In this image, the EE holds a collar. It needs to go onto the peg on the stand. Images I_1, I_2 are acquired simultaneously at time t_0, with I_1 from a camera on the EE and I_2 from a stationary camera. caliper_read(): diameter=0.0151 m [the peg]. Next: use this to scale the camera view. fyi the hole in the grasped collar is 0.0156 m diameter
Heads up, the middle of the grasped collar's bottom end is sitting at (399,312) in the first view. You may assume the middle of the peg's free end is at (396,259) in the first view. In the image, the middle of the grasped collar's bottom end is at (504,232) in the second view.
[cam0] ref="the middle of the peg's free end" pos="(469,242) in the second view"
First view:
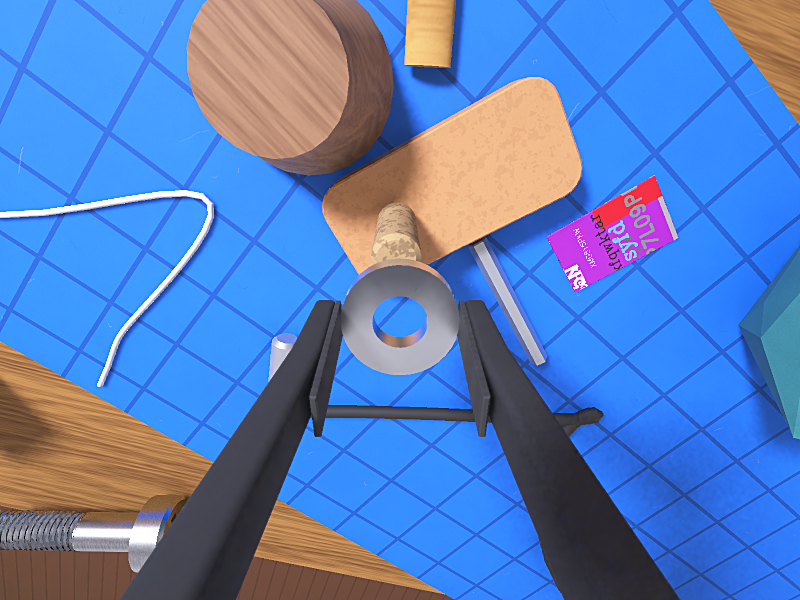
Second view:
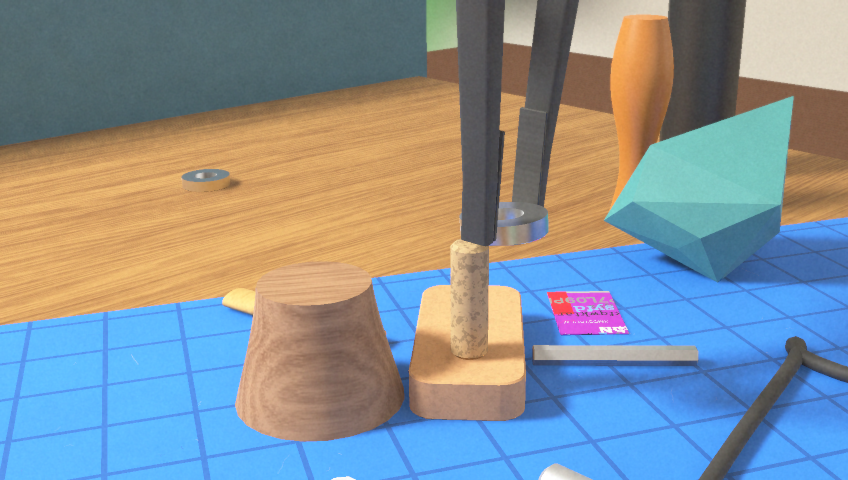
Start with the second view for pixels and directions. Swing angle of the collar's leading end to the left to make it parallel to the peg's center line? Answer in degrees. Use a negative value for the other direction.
4
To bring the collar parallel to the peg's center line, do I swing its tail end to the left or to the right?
Right
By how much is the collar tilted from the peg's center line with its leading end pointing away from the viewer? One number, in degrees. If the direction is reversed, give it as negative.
-2
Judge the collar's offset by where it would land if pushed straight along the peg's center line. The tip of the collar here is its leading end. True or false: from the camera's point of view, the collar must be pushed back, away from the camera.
True
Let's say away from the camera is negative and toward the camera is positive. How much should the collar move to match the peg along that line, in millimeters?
-5.9 mm
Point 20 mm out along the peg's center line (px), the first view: (395,284)
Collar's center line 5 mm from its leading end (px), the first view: (400,319)
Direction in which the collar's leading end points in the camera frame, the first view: [0.00, -0.34, 0.94]
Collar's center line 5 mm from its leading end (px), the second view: (503,220)
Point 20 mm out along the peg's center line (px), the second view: (469,193)
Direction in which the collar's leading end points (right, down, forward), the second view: [0.08, 0.95, 0.30]
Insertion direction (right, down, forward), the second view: [0.01, 0.94, 0.34]
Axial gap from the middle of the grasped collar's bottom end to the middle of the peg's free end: 6.5 mm
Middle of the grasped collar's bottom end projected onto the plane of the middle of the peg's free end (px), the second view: (504,248)
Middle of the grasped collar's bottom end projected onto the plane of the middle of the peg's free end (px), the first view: (399,303)
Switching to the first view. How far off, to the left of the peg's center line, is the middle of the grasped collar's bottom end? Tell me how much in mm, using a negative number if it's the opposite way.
-1.2
